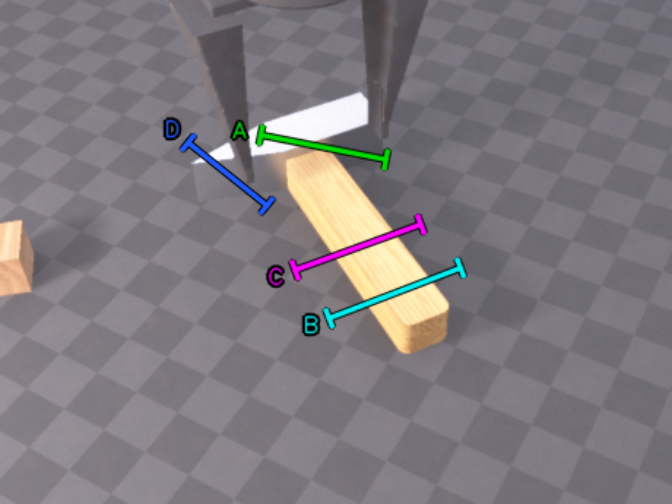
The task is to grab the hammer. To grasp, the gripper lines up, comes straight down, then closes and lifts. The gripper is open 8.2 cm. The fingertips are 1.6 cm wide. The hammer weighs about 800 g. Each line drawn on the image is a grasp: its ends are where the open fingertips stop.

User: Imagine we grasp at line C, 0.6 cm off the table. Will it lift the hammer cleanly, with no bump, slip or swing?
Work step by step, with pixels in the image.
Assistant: Open fingertips: [295, 270] and [420, 224]
Way in: clear.
The fingers overlap it by 1.8 cm from their tips.
Width at the pads: 2.7 cm
Once gripped, the pads press on it head-on.
Weight: about 800 g
Center of mass: [307, 153], 8.1 cm horizontally from the middle of where it's gripped
That's more twist than the pads can resist.
Answer: No
